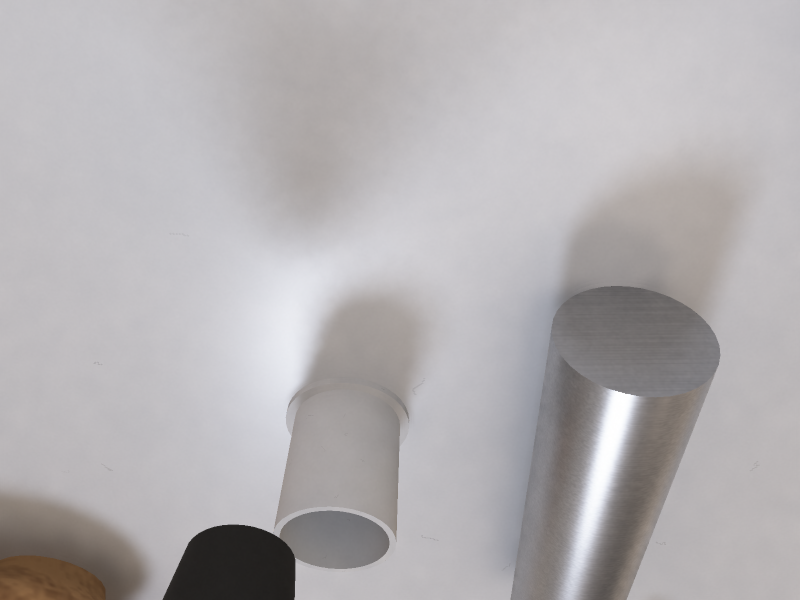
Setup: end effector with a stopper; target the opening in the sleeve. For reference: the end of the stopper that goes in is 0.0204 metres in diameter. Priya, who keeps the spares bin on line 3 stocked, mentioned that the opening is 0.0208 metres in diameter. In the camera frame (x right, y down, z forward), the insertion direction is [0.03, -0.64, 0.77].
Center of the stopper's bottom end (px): (240, 560)
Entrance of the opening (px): (334, 541)
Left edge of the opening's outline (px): (279, 534)
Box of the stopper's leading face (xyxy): [185, 524, 295, 593]
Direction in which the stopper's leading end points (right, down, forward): [0.00, -0.53, 0.84]
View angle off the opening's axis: 61 degrees
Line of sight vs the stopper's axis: 55 degrees
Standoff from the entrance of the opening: 12.5 mm
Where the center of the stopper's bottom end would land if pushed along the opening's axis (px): (255, 492)
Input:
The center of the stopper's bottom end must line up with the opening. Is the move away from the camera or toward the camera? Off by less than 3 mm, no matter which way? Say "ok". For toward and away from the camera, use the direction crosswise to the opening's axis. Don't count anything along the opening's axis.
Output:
Away
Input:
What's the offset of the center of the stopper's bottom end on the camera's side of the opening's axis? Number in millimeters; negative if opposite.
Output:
+12.8
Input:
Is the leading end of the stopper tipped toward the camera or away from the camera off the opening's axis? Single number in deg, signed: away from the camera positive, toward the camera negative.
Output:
+8
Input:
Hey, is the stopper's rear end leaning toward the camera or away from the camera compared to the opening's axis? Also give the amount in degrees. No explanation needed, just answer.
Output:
Toward, 8 degrees
